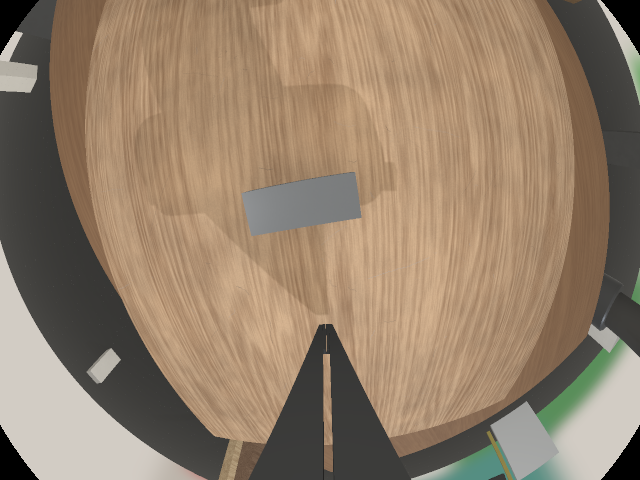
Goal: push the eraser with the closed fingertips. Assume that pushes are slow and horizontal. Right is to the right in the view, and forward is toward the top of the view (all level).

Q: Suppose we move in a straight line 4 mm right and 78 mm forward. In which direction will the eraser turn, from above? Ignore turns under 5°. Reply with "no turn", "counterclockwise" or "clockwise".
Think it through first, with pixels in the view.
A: The push goes from (325, 326) to (335, 193).
In the view, it goes mostly up.
The center of mass is at (301, 202).
The push's line passes right of the center of mass.
Pushing up, right of the center of mass, turns it counterclockwise.
Answer: counterclockwise

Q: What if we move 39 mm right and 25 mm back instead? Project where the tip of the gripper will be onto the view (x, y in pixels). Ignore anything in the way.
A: (382, 352)
